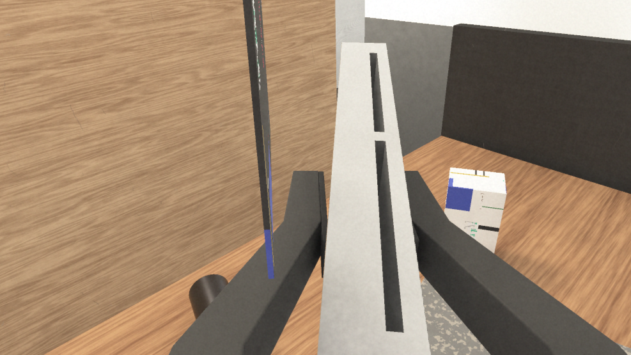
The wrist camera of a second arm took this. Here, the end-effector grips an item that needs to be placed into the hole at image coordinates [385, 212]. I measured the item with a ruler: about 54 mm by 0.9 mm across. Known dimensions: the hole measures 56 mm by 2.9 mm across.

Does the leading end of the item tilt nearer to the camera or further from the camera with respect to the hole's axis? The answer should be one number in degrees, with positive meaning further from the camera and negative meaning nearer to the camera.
-6

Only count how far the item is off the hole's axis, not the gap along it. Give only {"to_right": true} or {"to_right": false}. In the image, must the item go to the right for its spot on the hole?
{"to_right": true}

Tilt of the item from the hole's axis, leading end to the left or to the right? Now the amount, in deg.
1° right

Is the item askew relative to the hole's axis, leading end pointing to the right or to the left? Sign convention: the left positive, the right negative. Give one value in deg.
-1

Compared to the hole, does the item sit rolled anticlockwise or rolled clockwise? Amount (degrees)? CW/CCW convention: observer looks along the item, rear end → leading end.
10° anticlockwise

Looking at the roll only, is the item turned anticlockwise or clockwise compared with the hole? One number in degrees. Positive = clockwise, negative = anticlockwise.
-10

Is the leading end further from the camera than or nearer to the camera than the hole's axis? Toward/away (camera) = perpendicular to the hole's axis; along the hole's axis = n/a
Further

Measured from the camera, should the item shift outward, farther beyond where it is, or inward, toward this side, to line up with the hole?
Inward
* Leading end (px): (269, 185)
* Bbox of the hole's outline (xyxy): [374, 140, 403, 332]
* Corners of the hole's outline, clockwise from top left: (374, 140), (385, 140), (403, 332), (385, 331)
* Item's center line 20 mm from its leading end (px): (262, 96)
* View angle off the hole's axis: 47°
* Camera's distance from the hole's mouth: 9.2 cm
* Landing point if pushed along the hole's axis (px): (271, 204)
